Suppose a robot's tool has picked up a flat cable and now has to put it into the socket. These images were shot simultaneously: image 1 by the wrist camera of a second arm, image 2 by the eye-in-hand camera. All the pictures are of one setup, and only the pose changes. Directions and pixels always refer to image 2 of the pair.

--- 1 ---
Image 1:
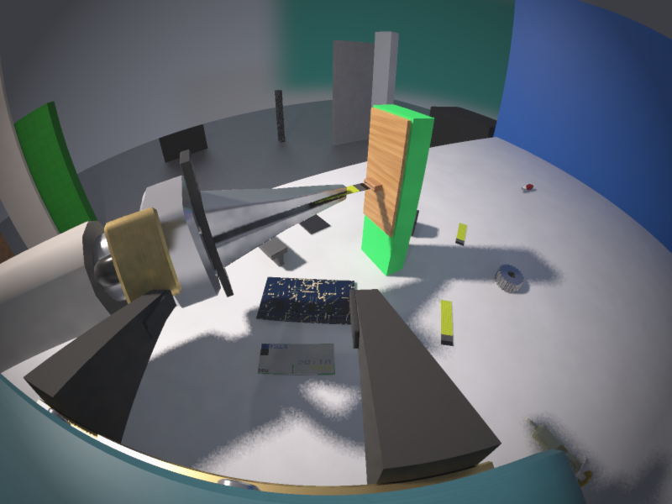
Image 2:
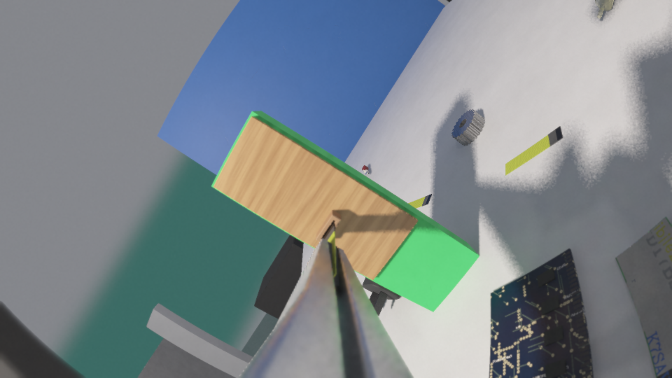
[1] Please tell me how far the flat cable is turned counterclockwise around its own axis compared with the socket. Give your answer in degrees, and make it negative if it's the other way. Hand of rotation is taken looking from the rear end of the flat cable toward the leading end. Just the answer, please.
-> 0.0
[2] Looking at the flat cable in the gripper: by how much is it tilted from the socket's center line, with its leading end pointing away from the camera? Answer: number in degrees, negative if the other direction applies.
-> 0.0
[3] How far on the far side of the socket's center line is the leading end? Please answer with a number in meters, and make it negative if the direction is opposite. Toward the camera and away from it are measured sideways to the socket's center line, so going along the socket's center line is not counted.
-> 0.0000
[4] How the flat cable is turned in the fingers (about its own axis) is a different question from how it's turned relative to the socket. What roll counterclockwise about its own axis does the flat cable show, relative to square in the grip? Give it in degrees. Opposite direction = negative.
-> 0.0
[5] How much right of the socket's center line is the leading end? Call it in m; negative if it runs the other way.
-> 0.0000

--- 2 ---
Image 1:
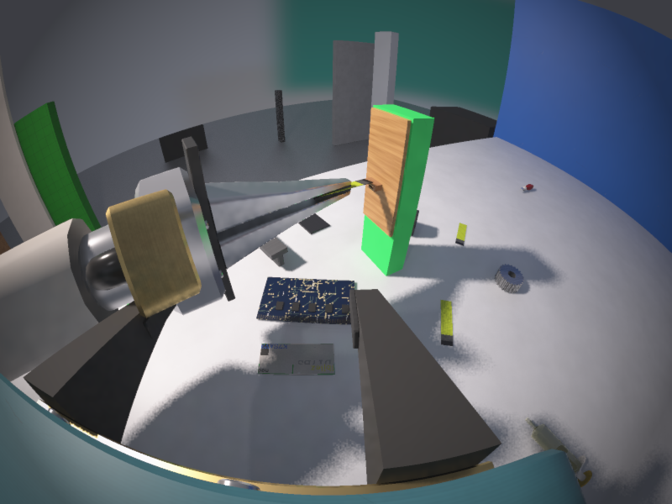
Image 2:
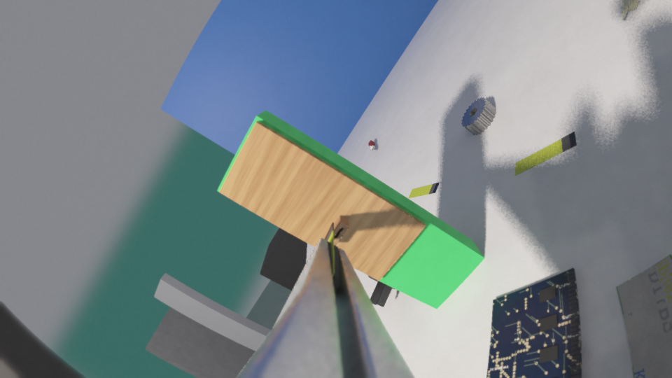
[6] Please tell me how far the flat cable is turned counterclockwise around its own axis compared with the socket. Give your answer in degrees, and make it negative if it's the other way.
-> +8.6
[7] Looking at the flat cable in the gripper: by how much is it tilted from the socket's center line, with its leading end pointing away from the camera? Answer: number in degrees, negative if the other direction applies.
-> +6.6
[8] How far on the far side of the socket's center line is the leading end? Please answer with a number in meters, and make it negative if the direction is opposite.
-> -0.0031
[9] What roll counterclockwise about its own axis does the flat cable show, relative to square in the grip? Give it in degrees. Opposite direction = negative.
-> +8.6
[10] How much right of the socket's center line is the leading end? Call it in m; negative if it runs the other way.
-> -0.0037
